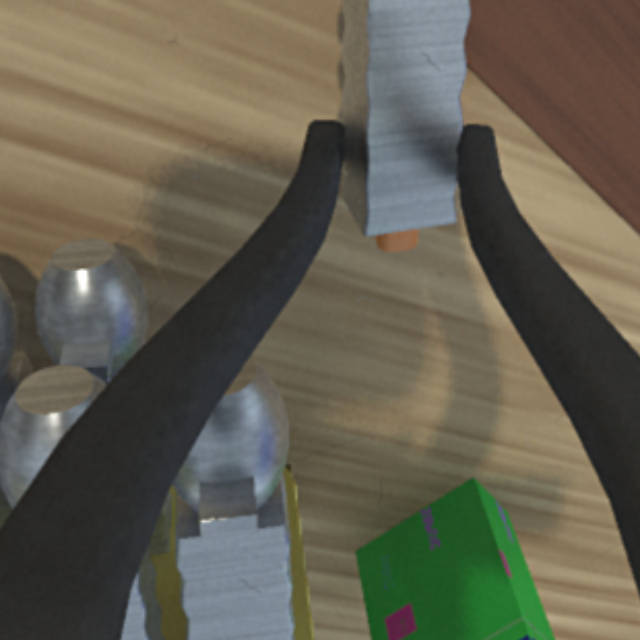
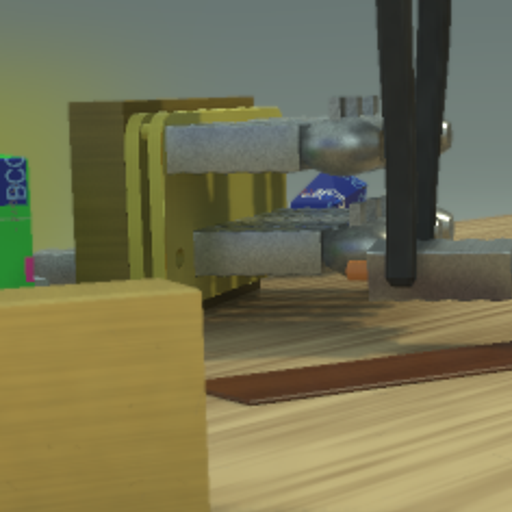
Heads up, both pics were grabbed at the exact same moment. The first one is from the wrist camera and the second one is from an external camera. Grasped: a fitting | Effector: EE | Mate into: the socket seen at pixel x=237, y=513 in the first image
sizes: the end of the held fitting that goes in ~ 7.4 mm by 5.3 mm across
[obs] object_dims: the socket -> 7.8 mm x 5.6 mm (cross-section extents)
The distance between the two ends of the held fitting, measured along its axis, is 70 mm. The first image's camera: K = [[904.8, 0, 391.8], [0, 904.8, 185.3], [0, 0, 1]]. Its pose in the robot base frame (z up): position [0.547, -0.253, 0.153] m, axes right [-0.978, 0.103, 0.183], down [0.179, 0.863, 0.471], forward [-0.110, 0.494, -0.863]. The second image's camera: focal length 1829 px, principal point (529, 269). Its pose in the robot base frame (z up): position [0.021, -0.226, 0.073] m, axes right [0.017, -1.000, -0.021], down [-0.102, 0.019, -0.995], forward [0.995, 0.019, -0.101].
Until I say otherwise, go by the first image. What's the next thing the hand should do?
Twist the fitting 8 degrees clockwise, as seen from its tail end. Shift the fitting 30.6 mm left and 3.6 mm toward the camera. Then push it straight in.
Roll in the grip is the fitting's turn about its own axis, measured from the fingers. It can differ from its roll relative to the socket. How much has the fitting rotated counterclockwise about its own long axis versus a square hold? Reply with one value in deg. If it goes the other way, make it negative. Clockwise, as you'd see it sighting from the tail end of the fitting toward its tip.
20
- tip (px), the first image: (396, 243)
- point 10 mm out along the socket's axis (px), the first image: (235, 477)
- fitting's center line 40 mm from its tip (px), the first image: (403, 21)
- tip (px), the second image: (349, 270)
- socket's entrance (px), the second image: (179, 258)
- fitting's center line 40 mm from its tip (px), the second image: (490, 269)
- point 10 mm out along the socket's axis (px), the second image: (211, 257)
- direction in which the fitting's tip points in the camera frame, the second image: [-0.99, 0.01, 0.15]
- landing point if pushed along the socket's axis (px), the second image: (144, 271)
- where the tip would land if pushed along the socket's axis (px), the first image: (389, 491)
